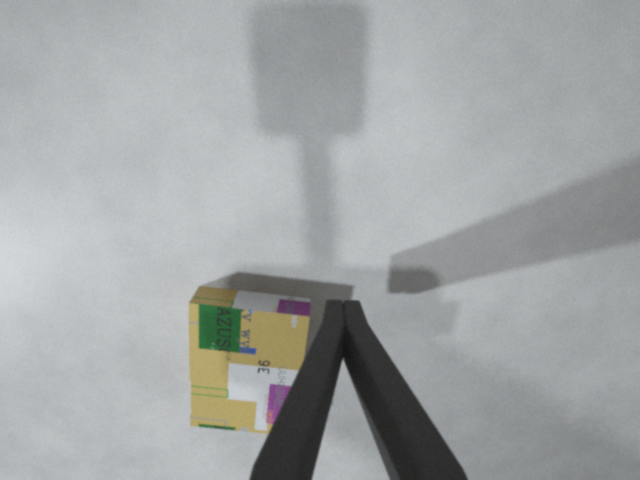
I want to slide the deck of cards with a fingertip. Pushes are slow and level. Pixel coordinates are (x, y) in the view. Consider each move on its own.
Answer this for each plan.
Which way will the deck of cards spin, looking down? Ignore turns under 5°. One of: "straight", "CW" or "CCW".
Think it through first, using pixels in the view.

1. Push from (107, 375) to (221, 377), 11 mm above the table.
Center of mass: (248, 364)
Looking along the push, its line passes 8 mm right of the center of mass.
Pushing on the right turns it counterclockwise.
Answer: CCW

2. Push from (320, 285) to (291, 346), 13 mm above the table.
Center of mass: (248, 364)
Looking along the push, its line passes 18 mm left of the center of mass.
Pushing on the left turns it clockwise.
Answer: CW
